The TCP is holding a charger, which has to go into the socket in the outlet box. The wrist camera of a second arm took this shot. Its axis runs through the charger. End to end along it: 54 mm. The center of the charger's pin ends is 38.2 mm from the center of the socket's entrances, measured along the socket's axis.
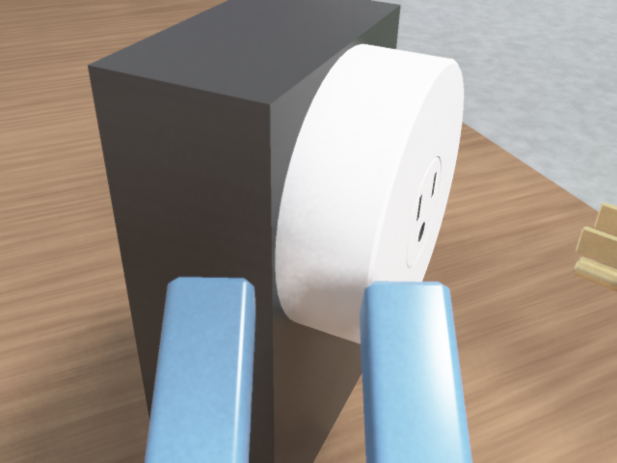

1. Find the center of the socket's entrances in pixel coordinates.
(424,213)
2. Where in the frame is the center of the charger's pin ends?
(583,244)
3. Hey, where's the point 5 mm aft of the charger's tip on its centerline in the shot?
(605,253)
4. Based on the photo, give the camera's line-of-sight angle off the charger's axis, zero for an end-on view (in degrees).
82
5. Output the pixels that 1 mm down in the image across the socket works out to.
3.9
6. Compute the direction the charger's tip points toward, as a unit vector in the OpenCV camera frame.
[-0.79, -0.36, 0.50]
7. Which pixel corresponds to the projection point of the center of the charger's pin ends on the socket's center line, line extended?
(579,252)
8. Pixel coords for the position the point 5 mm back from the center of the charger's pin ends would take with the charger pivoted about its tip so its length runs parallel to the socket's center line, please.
(606,250)
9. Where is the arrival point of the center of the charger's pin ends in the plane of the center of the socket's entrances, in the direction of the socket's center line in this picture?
(423,204)
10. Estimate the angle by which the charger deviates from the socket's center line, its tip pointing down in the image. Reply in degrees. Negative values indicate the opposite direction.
-7
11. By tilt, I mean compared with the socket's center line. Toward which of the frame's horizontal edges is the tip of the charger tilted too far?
Toward the top edge
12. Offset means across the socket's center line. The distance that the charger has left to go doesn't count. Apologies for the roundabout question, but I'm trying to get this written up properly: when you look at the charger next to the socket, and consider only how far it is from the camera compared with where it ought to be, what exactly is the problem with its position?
It's too close to the camera
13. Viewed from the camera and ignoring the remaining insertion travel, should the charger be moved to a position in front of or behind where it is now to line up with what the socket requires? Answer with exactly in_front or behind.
behind
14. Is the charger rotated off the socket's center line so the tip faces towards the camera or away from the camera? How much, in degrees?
11° away
